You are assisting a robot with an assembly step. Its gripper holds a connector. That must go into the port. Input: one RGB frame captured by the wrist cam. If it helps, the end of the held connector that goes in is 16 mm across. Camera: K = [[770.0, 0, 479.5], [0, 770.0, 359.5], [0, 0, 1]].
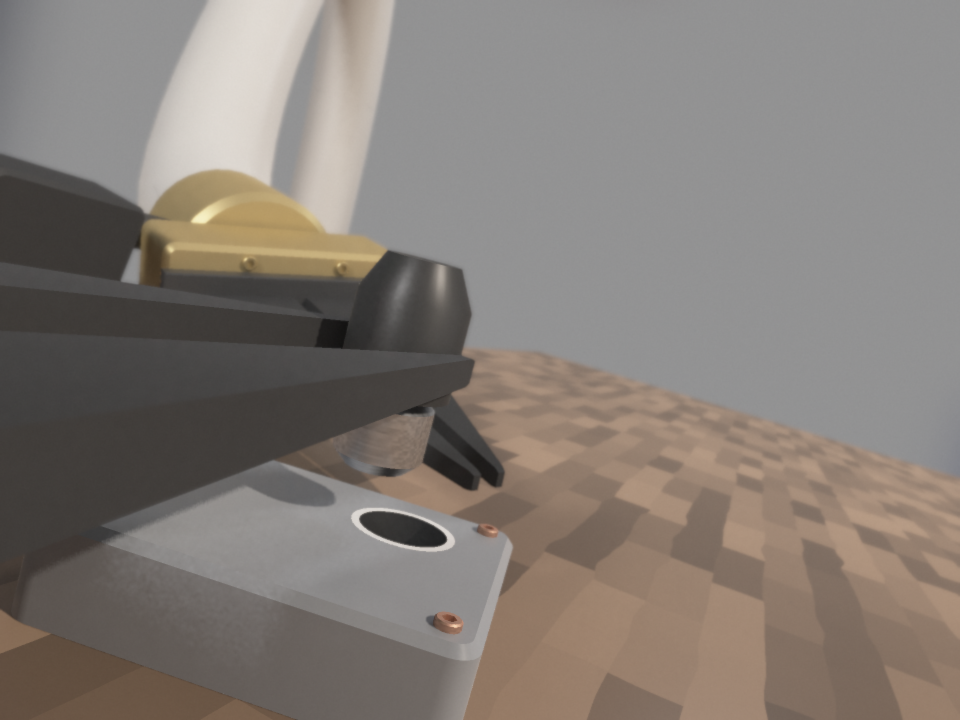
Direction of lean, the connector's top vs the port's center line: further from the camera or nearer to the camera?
Nearer

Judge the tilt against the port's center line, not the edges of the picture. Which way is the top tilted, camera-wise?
Toward the camera.

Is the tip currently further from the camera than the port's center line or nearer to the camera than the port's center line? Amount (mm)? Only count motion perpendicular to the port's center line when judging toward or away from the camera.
Nearer, 1.8 mm

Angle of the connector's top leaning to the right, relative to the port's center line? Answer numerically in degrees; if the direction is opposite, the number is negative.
-1

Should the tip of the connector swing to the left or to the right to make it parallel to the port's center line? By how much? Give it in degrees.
Left, 1°

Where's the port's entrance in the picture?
[403, 528]

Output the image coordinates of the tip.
[374, 464]

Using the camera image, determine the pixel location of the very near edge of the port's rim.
[400, 544]

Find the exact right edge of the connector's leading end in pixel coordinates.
[405, 472]

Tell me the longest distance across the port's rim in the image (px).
91 px

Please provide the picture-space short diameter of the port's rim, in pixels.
30 px

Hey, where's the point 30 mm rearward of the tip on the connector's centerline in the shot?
[415, 298]

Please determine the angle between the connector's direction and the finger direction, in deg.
90°

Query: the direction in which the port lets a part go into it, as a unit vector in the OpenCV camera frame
[-0.27, 0.96, 0.09]

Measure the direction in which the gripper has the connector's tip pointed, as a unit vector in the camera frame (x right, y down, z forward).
[-0.25, 0.96, 0.14]

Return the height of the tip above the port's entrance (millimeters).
10.5 mm

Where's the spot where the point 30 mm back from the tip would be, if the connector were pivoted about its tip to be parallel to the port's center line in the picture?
[418, 299]

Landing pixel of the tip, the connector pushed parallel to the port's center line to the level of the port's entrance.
[359, 520]
